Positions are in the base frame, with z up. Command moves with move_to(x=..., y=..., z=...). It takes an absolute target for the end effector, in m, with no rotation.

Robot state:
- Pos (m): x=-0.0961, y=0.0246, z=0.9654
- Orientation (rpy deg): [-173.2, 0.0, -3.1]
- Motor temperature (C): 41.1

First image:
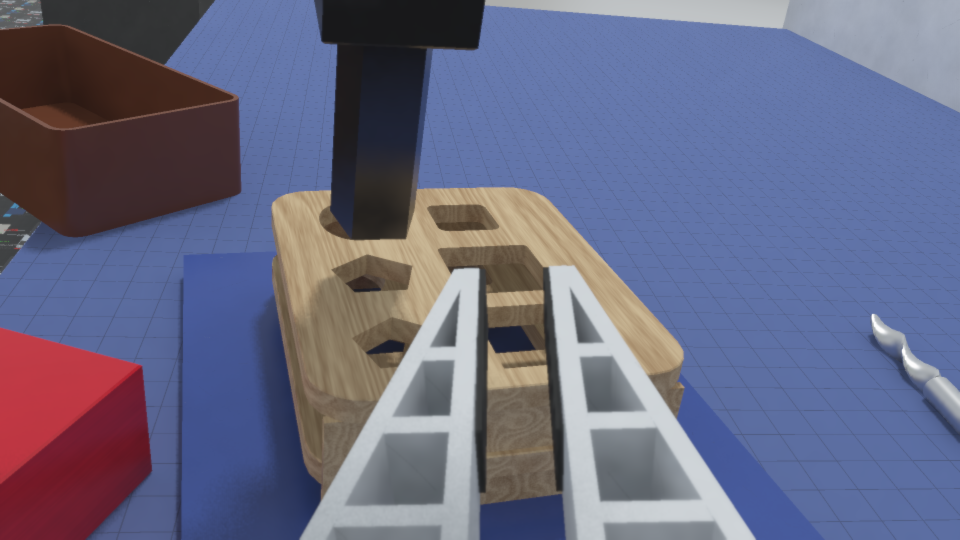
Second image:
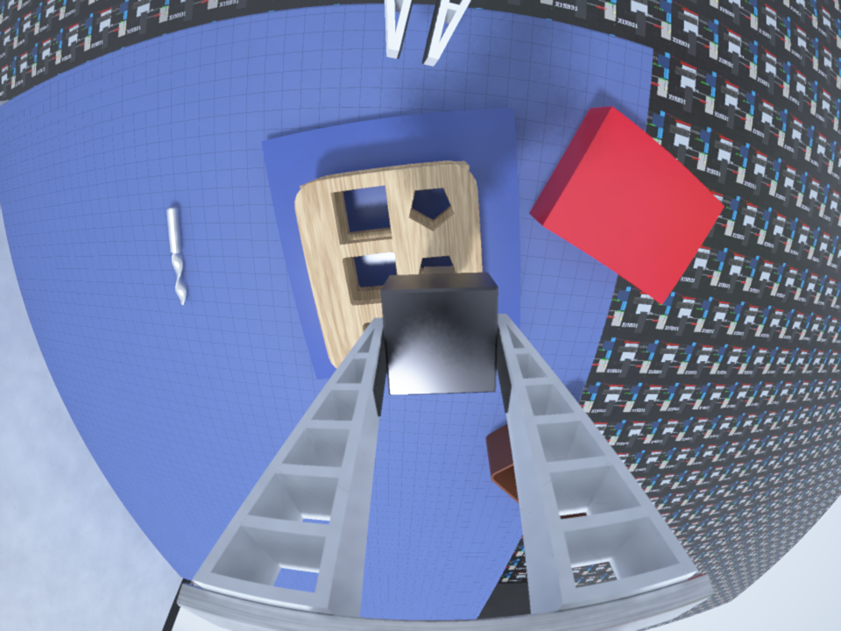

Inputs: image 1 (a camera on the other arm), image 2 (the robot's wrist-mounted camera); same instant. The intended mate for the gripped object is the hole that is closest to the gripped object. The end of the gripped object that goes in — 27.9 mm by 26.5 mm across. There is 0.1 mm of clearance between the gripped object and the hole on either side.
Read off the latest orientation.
[-173.2, 0.0, -3.1]

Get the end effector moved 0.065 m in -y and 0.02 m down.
move_to(x=-0.0961, y=-0.0404, z=0.9454)
